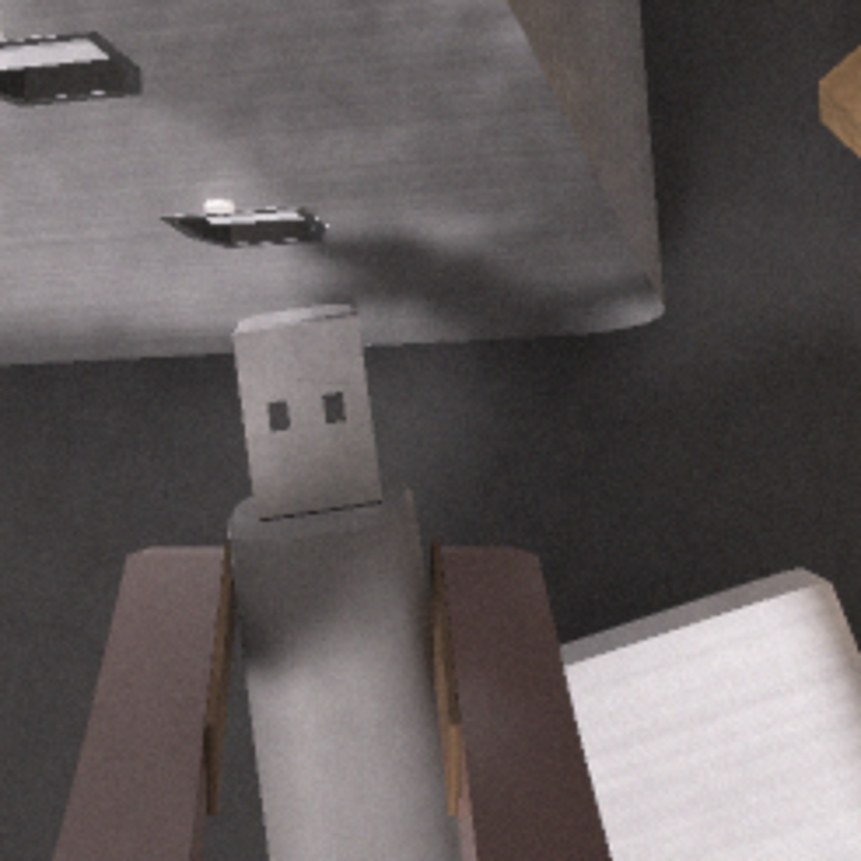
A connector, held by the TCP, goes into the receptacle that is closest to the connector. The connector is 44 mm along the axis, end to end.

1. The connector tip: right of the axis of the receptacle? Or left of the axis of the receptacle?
right
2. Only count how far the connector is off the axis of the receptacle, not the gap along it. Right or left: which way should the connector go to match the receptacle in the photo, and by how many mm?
Left, 2.9 mm
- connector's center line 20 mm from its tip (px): [336, 628]
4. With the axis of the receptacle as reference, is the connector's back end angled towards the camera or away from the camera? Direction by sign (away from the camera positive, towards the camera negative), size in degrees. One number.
17
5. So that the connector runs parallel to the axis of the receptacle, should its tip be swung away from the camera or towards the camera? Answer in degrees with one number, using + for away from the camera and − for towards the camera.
17
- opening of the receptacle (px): [252, 228]
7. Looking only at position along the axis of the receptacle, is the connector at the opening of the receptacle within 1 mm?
no
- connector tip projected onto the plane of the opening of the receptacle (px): [295, 224]
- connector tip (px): [294, 314]
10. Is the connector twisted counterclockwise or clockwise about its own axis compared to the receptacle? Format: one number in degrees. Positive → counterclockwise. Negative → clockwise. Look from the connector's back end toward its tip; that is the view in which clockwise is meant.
-16
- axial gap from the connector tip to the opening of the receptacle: 6.0 mm
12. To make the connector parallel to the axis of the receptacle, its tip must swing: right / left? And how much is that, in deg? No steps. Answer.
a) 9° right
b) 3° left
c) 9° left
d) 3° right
a
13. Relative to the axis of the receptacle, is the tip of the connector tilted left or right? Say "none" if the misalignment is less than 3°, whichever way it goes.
left
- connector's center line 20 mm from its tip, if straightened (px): [291, 645]
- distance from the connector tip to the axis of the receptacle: 3.1 mm
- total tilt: 19°
